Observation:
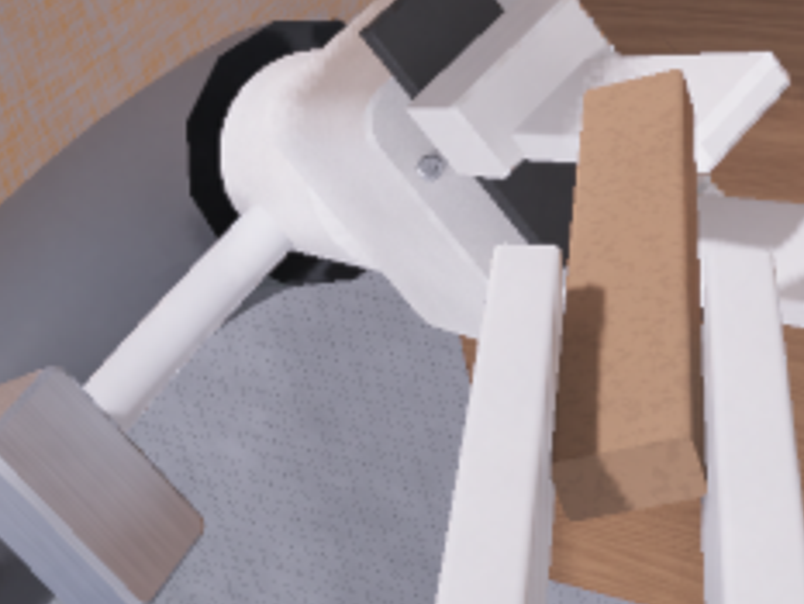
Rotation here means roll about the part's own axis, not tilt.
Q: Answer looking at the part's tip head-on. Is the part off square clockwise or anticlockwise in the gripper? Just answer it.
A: Clockwise
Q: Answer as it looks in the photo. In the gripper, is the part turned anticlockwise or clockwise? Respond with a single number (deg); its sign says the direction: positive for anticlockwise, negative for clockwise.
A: 17
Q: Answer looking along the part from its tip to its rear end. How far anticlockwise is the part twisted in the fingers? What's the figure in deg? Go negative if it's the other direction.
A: -17
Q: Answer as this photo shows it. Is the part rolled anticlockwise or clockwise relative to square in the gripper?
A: Anticlockwise
